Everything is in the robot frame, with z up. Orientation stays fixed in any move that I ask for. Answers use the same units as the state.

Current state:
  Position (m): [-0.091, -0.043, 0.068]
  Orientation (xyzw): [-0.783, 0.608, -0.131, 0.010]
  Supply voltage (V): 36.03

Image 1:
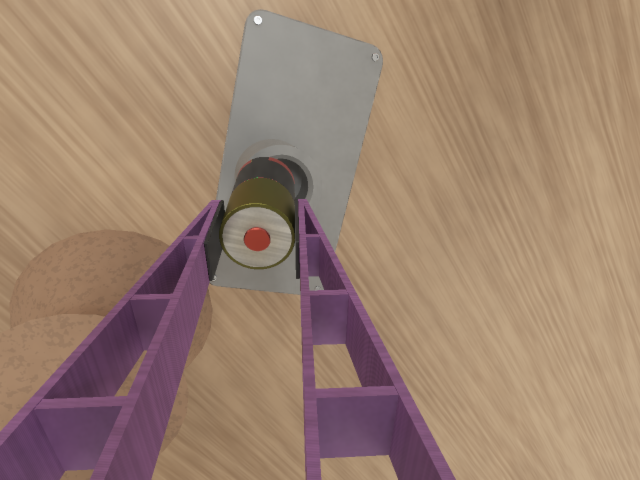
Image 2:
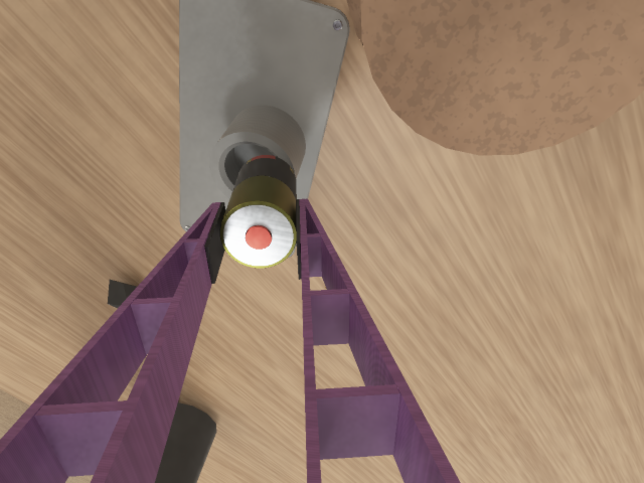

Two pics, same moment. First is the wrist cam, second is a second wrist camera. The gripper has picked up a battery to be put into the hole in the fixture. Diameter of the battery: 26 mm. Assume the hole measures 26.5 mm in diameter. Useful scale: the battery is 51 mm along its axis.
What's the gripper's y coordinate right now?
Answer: -0.043

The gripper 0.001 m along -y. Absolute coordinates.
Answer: [-0.091, -0.044, 0.068]
